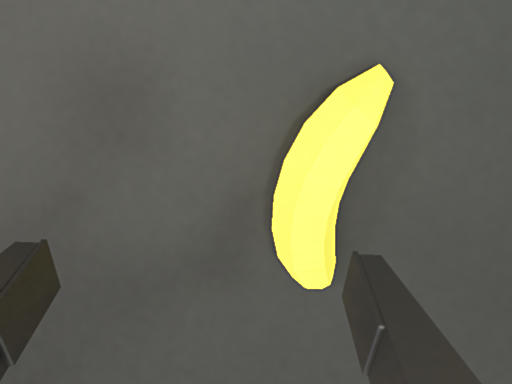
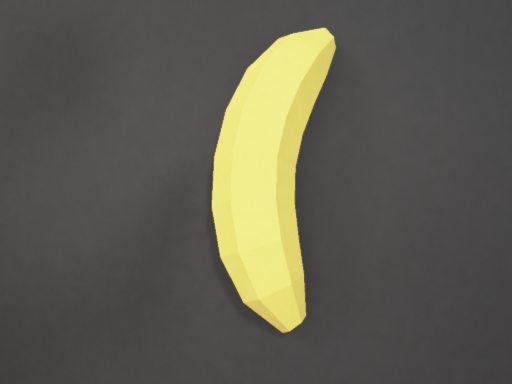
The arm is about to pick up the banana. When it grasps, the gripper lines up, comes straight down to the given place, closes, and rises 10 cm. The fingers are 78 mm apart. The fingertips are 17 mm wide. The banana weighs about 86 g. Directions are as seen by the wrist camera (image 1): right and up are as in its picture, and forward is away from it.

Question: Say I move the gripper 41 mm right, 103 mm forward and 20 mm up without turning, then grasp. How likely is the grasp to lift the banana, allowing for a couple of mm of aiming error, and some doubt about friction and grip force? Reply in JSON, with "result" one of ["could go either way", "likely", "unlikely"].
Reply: {"result": "could go either way"}

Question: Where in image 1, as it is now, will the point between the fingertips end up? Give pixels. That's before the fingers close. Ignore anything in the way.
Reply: (304, 192)

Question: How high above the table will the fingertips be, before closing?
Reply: 13 mm

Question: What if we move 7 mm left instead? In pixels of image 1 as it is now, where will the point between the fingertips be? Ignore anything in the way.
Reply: (175, 268)

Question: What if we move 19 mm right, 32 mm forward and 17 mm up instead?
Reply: (268, 202)

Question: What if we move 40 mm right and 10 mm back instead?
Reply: (363, 277)

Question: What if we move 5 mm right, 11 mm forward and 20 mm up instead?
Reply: (223, 195)
